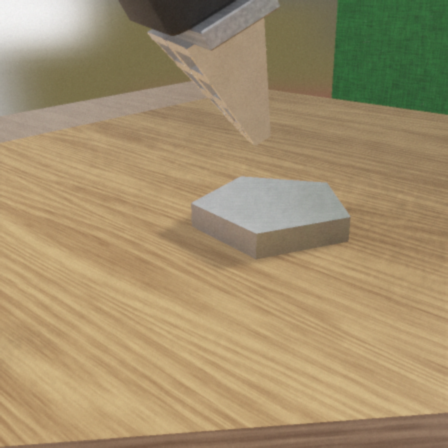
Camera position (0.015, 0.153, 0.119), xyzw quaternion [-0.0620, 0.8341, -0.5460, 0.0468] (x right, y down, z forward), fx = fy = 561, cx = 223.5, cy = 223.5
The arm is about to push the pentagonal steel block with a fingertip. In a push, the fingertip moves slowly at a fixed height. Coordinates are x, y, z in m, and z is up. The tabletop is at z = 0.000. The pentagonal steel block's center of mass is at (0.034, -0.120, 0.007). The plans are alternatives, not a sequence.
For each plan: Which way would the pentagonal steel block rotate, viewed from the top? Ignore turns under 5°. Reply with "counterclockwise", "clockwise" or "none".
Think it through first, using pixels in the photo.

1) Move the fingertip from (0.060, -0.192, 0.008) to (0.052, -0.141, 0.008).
Center of mass: (272, 212)
Path: (240, 166) to (243, 194)
Looking along the push, its line passes 0.014 m right of the center of mass.
Pushing on the right turns it counterclockwise.
Answer: counterclockwise

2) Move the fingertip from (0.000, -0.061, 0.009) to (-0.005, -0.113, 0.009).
Center of mass: (272, 212)
Path: (342, 263) to (349, 217)
Looking along the push, its line passes 0.040 m right of the center of mass.
Pushing on the right turns it counterclockwise.
Answer: counterclockwise
